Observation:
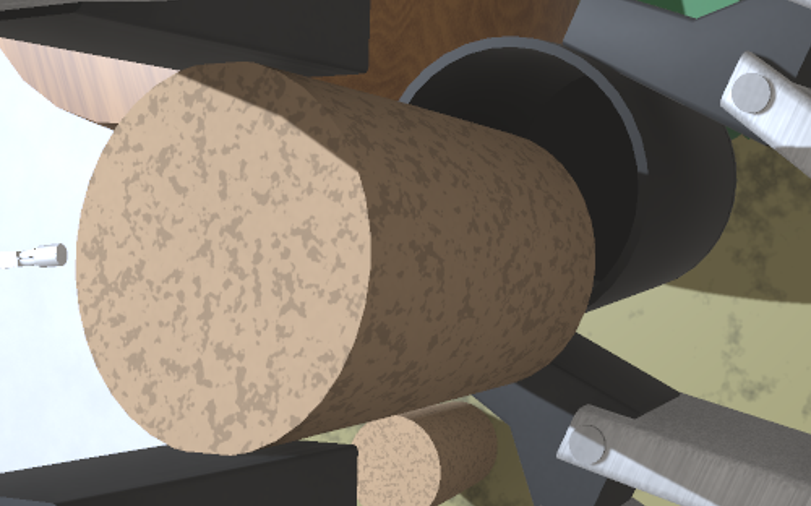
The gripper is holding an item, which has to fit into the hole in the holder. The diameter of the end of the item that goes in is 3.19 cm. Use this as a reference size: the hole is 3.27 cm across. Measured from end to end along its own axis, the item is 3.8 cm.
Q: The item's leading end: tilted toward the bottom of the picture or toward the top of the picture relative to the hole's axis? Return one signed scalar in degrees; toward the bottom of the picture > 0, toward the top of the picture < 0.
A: 6.5
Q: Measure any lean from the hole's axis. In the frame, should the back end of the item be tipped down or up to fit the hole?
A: down
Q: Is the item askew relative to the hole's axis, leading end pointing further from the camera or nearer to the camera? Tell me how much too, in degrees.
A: Nearer, 8.8°
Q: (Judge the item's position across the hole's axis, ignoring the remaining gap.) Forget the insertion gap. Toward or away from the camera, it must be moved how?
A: Toward the camera
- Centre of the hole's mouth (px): x=508, y=184
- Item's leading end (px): x=485, y=258
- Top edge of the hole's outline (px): x=489, y=48
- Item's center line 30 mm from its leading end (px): x=288, y=256
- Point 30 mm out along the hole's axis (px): x=368, y=193
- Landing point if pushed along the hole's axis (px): x=503, y=254
